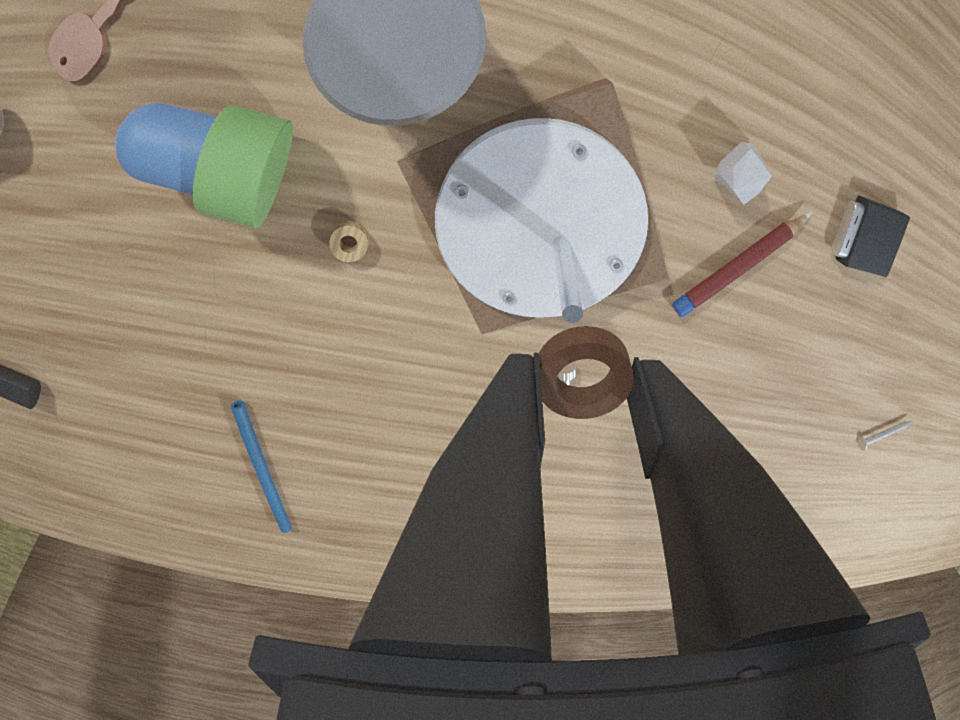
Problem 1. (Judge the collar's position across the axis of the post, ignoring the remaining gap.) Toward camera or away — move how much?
1.7 mm away from the camera.
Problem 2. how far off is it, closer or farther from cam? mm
closer, 1.7 mm
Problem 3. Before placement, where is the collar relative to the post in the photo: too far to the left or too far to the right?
It's too far to the right.
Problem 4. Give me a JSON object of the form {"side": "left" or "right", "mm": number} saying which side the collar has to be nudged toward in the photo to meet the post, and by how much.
{"side": "left", "mm": 0.7}
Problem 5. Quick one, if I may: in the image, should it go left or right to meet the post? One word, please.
left
